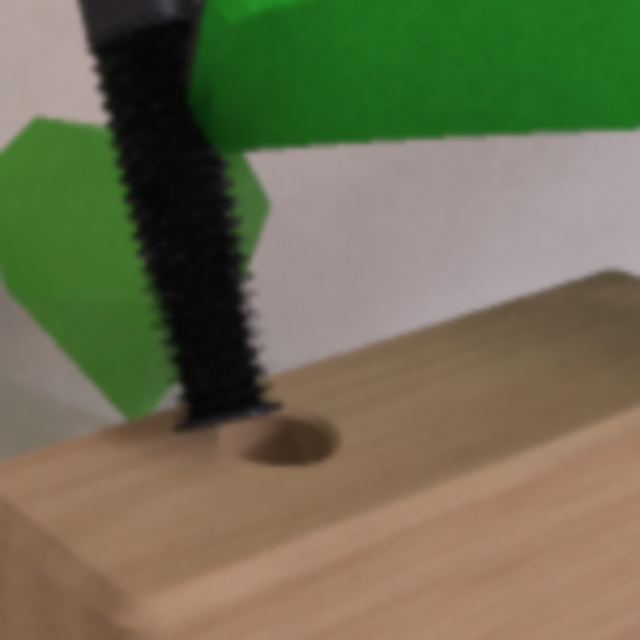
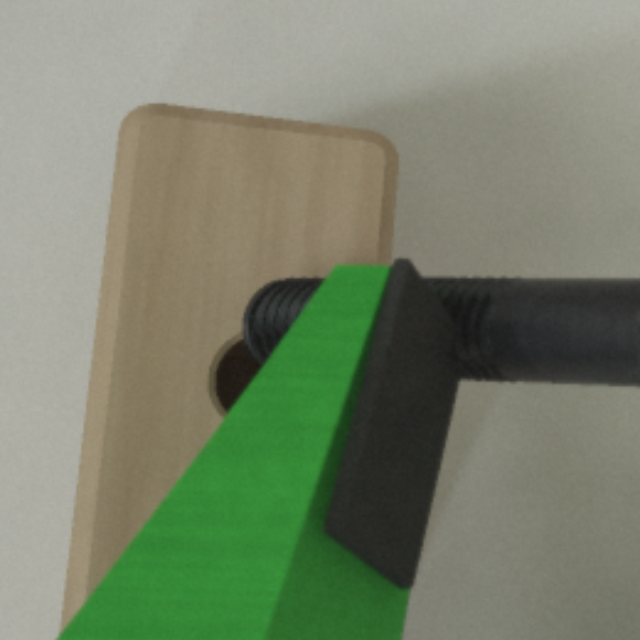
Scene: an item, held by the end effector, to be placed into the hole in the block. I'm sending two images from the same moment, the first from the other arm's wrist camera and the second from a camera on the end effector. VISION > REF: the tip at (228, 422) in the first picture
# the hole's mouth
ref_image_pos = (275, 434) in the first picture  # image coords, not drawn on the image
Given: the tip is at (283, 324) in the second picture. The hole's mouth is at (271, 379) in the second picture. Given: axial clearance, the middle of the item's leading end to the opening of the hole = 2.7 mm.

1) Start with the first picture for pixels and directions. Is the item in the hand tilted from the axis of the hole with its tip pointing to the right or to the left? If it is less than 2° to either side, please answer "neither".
Right

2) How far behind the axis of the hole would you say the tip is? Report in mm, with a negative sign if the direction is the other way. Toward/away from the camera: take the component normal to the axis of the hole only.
-3.6

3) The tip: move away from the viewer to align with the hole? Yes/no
Yes

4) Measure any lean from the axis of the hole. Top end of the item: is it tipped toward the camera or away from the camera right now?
away

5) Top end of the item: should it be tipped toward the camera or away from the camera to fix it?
toward

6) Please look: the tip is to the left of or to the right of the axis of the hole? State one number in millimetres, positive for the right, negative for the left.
-4.2

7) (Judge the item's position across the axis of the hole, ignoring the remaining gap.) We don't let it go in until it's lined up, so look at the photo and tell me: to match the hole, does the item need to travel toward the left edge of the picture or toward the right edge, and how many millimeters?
Toward the right edge, 4.2 mm
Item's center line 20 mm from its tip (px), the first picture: (178, 194)
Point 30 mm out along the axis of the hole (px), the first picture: (319, 97)
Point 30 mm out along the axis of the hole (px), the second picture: (310, 360)
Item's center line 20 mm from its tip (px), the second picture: (421, 327)
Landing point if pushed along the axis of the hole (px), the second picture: (280, 327)
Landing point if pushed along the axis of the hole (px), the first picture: (225, 448)
